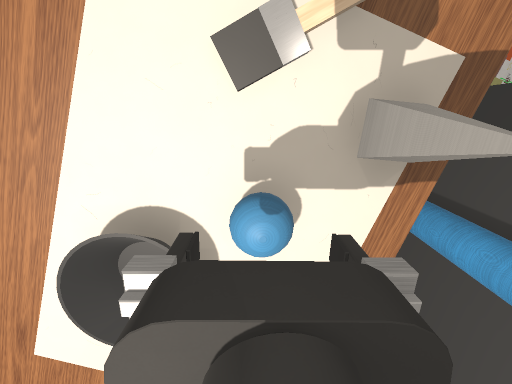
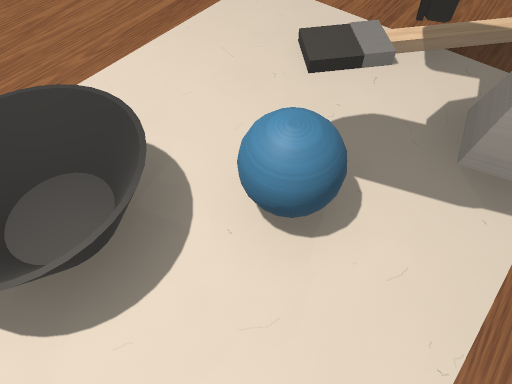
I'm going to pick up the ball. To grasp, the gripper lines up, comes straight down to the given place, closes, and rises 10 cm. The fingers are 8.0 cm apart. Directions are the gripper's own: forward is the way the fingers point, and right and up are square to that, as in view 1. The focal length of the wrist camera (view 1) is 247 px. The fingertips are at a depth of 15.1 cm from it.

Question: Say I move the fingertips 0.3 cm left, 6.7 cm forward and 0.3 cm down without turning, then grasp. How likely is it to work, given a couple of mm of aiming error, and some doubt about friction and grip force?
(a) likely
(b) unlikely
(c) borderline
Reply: b
